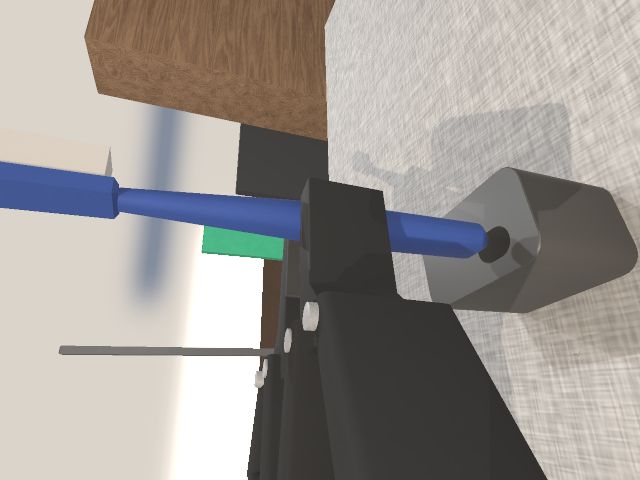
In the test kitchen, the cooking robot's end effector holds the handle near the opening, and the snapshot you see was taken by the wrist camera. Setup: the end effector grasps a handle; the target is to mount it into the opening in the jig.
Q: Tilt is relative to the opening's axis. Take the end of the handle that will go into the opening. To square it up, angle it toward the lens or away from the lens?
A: Toward the lens

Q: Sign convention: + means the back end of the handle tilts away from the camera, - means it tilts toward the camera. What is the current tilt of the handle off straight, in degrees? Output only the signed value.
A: -4
